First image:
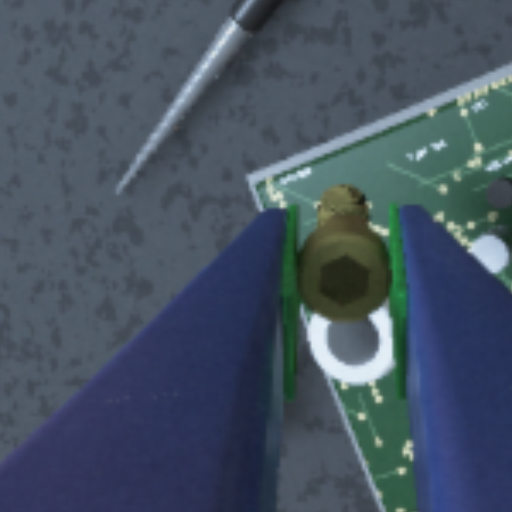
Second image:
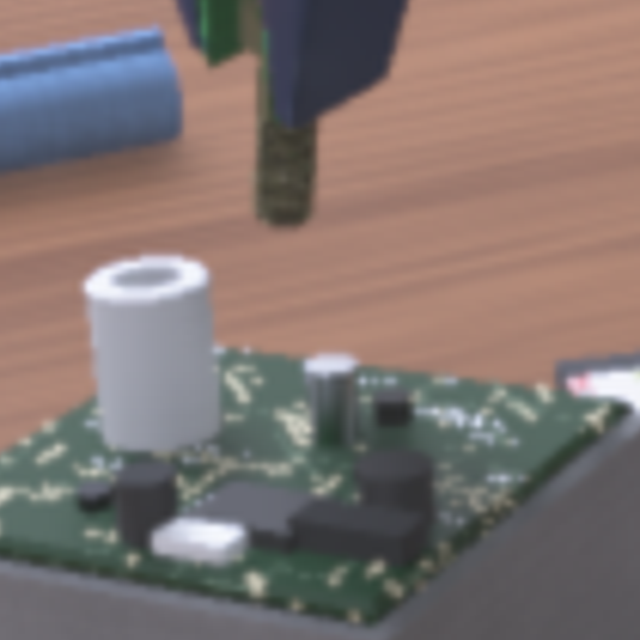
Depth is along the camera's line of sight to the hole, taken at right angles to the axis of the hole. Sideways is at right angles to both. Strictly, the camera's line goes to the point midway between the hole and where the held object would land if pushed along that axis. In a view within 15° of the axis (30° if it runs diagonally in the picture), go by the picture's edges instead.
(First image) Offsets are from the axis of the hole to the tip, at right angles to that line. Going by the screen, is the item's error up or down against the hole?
The error is up on the screen.

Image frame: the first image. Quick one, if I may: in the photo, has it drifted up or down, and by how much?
Up, 14.1 mm

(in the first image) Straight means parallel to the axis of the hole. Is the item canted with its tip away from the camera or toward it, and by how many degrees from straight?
Tip away from the camera, 14°

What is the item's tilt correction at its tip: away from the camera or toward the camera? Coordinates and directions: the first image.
The tip needs 14° toward the camera.

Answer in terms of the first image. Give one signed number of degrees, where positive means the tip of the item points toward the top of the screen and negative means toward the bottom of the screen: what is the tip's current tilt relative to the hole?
17

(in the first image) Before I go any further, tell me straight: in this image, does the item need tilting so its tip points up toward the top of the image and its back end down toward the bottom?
No
